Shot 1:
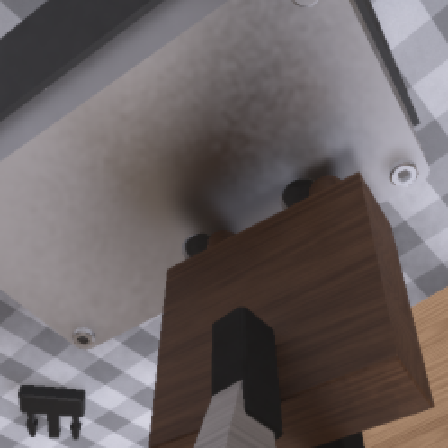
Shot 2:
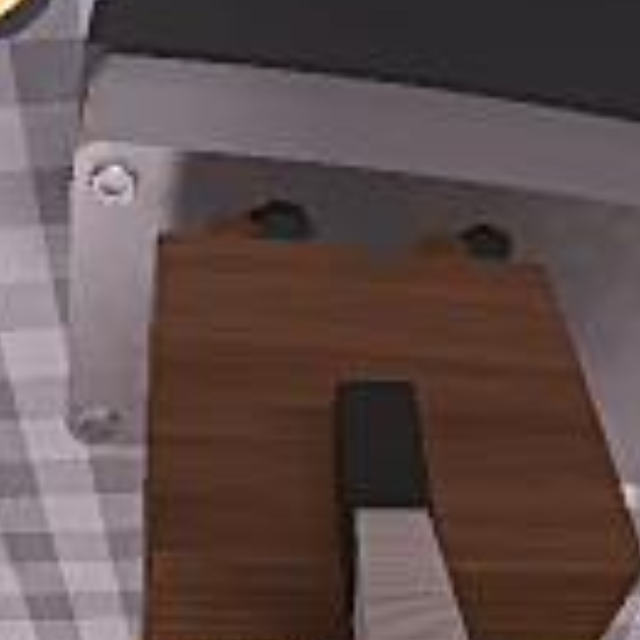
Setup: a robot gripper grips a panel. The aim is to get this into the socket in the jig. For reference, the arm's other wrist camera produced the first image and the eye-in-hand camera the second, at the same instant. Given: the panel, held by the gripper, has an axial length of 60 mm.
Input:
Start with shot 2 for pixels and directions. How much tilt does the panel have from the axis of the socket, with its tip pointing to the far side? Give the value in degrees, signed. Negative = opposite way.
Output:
0
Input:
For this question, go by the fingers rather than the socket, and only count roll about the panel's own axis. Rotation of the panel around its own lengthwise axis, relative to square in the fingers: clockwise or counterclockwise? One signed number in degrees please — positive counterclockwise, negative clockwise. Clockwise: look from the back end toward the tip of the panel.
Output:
-8
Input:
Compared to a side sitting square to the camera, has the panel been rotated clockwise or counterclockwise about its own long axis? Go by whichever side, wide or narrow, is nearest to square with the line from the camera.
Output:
clockwise
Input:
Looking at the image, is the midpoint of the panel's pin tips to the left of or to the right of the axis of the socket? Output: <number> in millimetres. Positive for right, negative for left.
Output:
-6.1
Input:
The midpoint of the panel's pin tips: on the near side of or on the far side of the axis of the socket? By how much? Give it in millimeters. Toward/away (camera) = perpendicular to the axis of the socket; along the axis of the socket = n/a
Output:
near side, 1.9 mm
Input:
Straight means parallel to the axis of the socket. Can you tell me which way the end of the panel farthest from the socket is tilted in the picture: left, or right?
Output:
Right
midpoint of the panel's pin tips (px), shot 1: (273, 216)
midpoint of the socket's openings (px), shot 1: (250, 224)
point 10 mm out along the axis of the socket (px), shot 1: (252, 251)
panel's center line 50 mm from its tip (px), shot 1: (283, 384)
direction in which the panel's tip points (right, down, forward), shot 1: [-0.01, -0.77, 0.64]
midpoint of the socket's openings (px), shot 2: (382, 243)
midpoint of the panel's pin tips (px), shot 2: (337, 244)
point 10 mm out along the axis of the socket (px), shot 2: (389, 288)
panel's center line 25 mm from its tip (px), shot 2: (357, 370)
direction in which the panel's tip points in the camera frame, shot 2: [-0.07, -0.75, 0.65]
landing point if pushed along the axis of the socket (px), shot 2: (336, 238)
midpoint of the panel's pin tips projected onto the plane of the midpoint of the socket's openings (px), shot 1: (273, 212)
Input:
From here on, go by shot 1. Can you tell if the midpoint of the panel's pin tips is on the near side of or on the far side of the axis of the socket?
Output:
near side
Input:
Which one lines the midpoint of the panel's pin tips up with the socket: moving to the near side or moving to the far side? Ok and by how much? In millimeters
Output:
far side, 3.0 mm
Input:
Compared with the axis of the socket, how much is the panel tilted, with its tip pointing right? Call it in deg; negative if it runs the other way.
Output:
1
